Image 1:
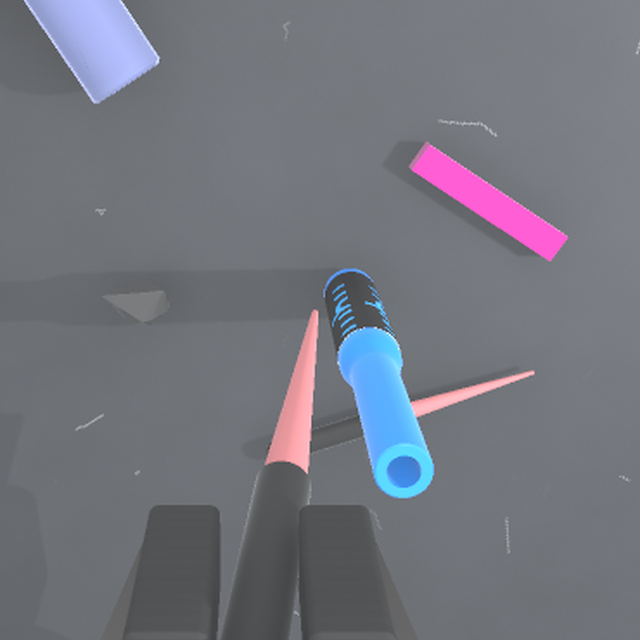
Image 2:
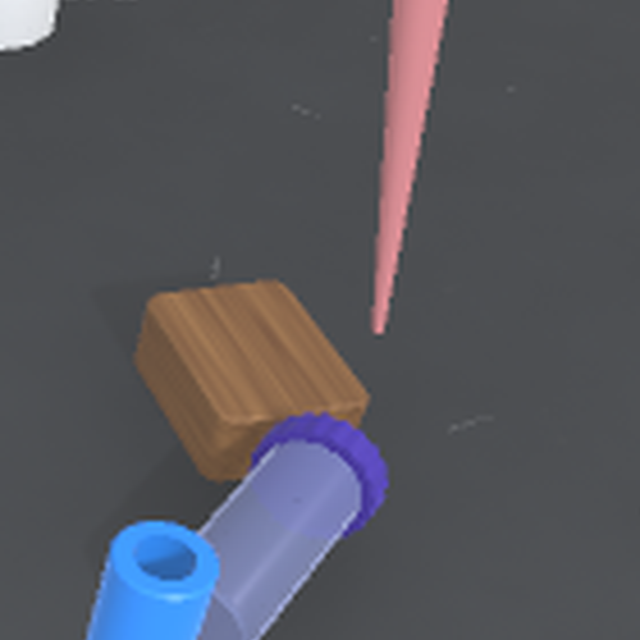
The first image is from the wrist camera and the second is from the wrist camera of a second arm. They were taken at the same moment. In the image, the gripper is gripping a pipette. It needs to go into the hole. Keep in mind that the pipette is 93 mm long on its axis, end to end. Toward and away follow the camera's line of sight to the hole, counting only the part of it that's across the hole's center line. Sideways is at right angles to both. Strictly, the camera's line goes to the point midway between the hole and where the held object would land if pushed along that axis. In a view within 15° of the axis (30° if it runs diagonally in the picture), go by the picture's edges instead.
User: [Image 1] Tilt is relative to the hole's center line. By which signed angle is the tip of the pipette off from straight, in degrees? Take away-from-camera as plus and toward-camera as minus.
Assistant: -6°
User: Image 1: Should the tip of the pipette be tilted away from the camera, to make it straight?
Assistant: Yes
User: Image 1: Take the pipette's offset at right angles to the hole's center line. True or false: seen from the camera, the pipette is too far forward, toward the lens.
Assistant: True
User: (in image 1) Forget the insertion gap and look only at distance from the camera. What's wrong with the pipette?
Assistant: Too close to the camera.
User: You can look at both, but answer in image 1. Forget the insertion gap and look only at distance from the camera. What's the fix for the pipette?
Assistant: Move it away from the camera.
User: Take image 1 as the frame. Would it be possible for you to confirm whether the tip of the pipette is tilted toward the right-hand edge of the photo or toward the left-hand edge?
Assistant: It is tilted toward the right-hand edge.
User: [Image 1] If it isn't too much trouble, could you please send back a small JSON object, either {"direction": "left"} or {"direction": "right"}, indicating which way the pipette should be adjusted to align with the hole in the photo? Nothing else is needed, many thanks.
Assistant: {"direction": "right"}
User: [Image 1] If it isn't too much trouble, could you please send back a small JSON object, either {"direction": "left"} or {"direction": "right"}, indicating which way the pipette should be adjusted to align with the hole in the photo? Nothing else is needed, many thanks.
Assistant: {"direction": "right"}
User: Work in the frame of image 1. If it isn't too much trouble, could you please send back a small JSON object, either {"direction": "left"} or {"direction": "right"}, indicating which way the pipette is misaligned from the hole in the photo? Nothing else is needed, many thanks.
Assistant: {"direction": "left"}
